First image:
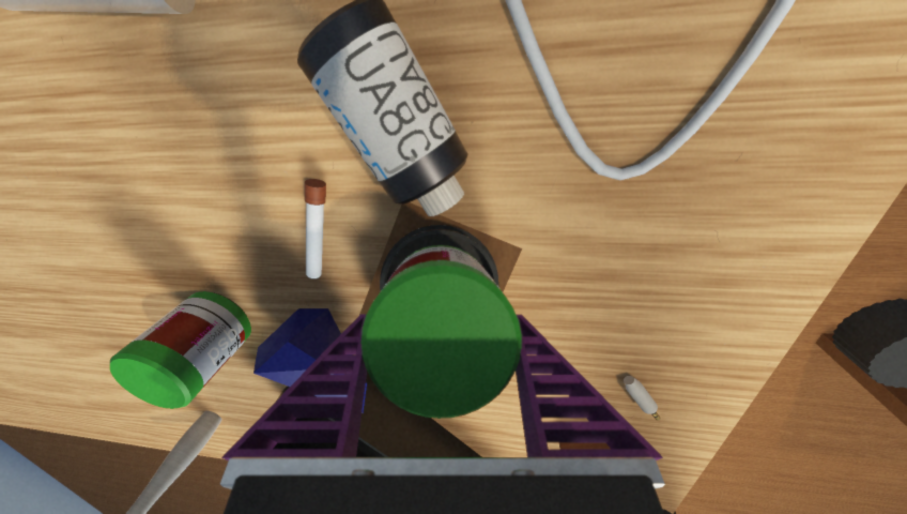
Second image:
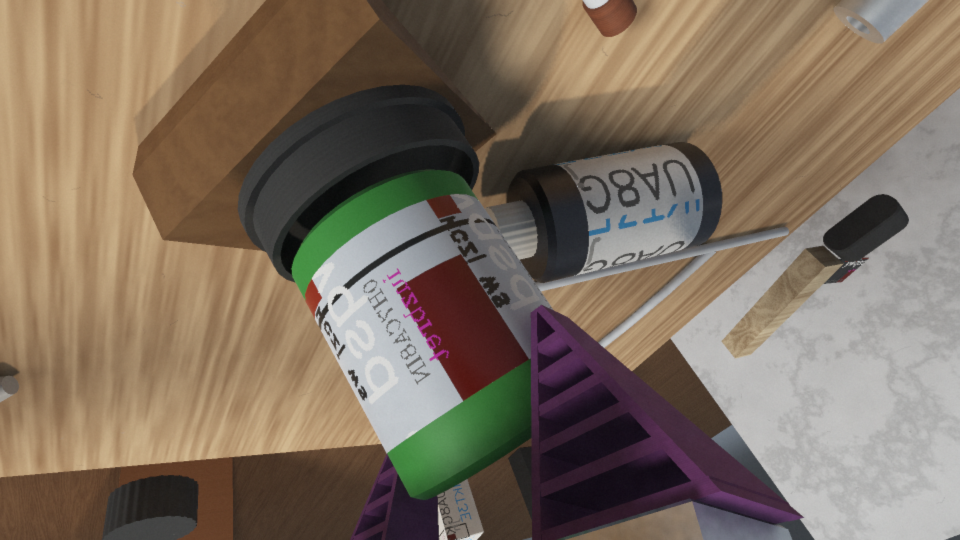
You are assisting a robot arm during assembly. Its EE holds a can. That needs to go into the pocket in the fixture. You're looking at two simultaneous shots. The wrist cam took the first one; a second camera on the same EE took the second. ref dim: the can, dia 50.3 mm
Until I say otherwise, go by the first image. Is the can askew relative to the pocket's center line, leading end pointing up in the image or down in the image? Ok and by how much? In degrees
0°

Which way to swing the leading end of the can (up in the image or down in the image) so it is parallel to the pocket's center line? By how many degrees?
0°

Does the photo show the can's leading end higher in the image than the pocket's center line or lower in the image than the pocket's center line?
Lower

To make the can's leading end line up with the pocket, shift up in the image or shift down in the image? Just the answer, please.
Up

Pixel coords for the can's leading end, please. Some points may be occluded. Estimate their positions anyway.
x=440, y=295

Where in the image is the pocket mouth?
x=439, y=289

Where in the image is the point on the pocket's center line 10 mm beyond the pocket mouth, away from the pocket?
x=439, y=294

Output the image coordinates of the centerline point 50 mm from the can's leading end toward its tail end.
x=441, y=333

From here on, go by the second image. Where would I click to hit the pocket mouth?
x=384, y=220

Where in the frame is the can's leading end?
x=381, y=229

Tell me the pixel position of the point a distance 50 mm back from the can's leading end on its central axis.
x=483, y=397

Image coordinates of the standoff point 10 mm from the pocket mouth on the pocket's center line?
x=402, y=250

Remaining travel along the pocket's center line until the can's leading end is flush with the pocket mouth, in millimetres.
3 mm

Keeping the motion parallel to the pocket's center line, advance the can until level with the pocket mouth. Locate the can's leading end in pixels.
x=377, y=221

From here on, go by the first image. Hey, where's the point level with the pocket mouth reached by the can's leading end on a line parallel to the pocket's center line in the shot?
x=440, y=293
